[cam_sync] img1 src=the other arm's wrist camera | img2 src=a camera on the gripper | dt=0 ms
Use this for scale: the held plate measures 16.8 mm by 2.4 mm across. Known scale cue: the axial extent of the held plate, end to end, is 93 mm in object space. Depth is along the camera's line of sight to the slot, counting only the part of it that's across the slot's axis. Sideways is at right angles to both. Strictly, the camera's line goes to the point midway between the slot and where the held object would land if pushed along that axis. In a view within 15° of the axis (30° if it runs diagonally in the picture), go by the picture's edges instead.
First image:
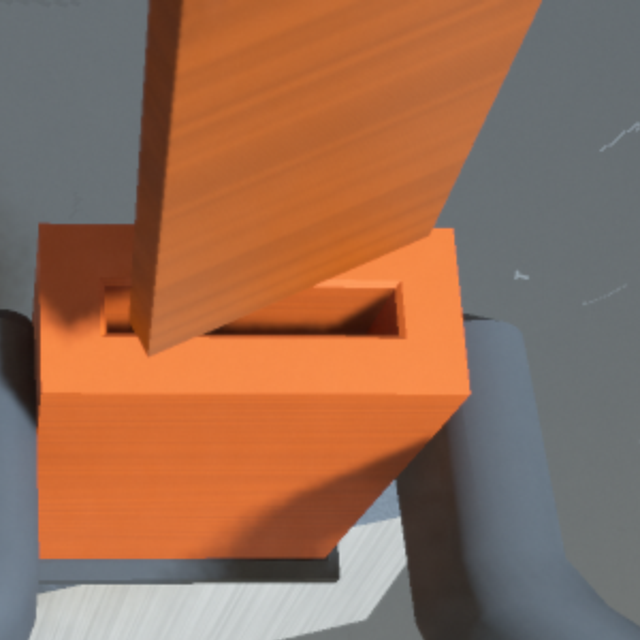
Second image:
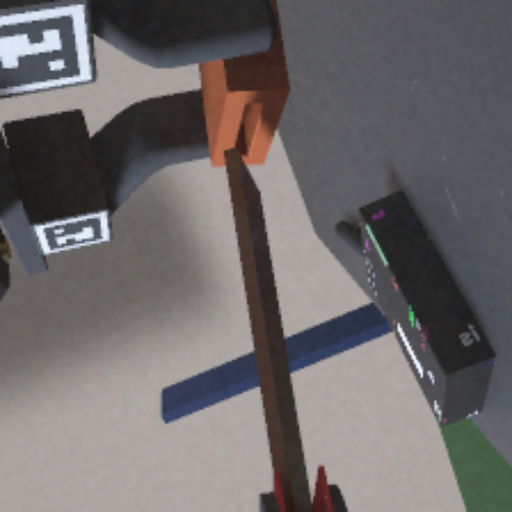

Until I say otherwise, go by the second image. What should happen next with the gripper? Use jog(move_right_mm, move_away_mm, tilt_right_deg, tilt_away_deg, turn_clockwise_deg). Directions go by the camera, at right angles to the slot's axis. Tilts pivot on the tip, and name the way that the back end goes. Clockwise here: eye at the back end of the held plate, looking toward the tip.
jog(1.9, 0.5, -1, 4, 24)
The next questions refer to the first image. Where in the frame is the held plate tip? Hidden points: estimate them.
[279, 279]
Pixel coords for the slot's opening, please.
[253, 308]
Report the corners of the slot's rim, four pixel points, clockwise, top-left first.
[104, 282], [396, 285], [400, 333], [106, 331]
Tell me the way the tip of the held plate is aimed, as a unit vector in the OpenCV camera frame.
[0.00, 0.29, 0.96]
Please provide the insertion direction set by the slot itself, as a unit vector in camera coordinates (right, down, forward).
[-0.07, 0.28, 0.96]
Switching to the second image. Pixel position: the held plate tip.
[242, 171]
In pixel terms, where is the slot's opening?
[247, 132]
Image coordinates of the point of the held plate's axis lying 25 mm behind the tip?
[263, 298]
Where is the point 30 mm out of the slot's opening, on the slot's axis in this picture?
[269, 285]
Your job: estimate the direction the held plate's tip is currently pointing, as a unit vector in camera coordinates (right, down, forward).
[-0.14, -0.96, 0.23]
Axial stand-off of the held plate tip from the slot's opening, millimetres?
8.0 mm
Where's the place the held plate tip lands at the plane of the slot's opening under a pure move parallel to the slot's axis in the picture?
[237, 132]
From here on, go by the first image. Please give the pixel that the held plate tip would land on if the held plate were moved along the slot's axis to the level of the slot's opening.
[253, 338]
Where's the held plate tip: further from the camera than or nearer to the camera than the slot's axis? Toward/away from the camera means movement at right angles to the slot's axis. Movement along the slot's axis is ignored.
nearer
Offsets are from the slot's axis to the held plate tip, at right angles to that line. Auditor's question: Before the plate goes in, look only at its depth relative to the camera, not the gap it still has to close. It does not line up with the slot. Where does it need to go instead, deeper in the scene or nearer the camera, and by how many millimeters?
Deeper in the scene, 1.8 mm
